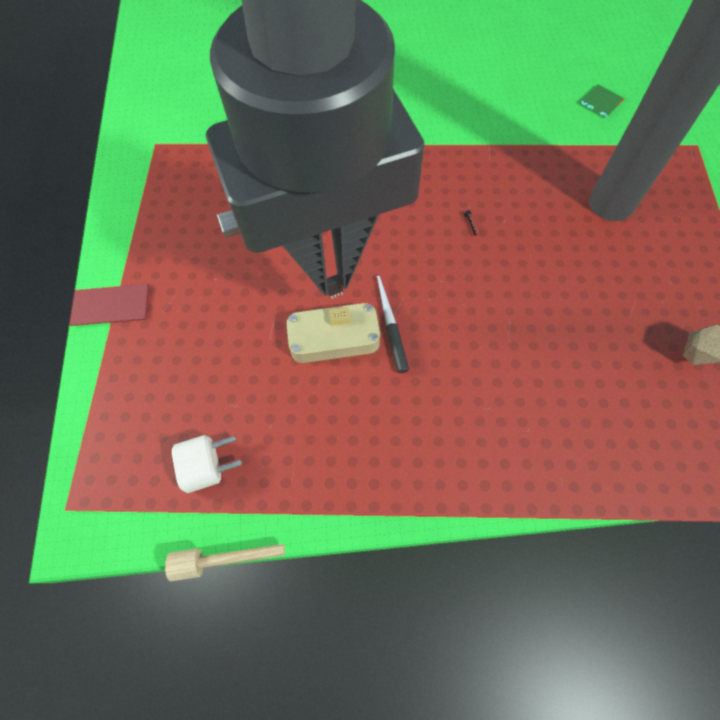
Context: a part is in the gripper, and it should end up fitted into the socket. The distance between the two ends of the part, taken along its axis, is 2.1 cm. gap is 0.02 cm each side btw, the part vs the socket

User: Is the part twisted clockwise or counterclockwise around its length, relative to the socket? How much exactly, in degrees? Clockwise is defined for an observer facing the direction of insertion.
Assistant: Counterclockwise, 13°
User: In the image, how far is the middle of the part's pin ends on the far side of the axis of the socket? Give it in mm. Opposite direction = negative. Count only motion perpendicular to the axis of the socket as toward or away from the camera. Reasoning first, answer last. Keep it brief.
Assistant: Tip at [336, 294], socket at [339, 314]
Gap along the axis ≈ 28.8 mm
Pushed straight in, it lands at [338, 313]
Its miss has a component of 0.8 px to the far side
Scale that way ≈ 1.1 px/mm
Offset = 0.8 / 1.1 = 0.7 mm
Final answer: 0.7
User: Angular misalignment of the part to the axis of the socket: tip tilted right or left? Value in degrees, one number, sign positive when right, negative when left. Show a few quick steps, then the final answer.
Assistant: Tip at [336, 294]
20 mm back along its center line: [331, 280]
If it were straight, that would be at [334, 280]
The difference has a component of 3.2 px left
At about 1.4 px/mm, that's 3.2 / 1.4 = 2.3 mm
Its rear end leans asin(2.3 / 20) = 7° that way, so its tip points right
Final answer: 7
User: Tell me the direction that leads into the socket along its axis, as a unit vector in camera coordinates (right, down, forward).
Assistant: [0.01, 0.41, 0.91]
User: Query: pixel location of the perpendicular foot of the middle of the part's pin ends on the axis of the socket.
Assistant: [337, 295]
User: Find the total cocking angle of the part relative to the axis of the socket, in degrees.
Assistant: 7°
